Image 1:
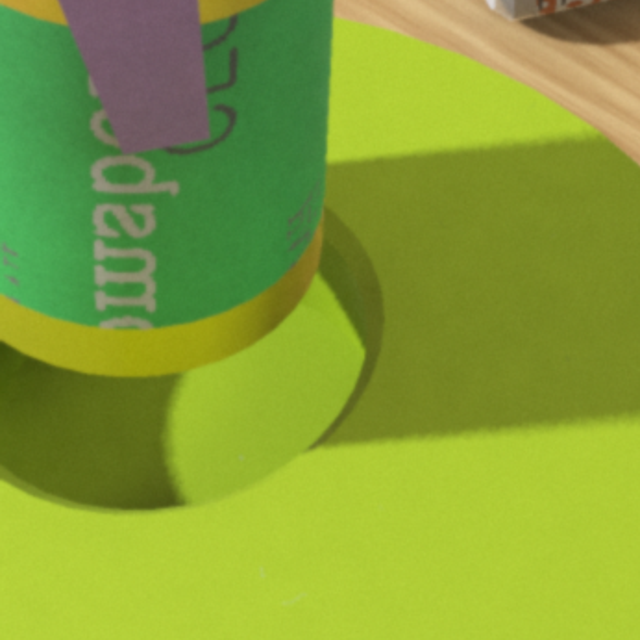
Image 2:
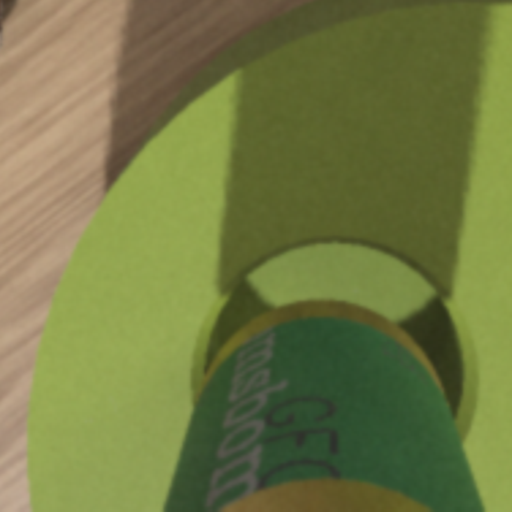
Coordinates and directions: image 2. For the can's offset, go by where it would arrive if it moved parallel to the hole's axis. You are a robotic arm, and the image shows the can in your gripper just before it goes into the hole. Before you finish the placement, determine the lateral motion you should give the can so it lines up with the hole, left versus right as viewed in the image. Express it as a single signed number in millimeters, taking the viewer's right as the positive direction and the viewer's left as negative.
+2.3 mm
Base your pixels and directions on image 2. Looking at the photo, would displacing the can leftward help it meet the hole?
No
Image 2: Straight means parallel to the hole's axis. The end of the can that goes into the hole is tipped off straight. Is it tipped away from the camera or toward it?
away
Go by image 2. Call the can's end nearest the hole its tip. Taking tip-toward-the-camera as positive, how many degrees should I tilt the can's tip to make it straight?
8.7 degrees
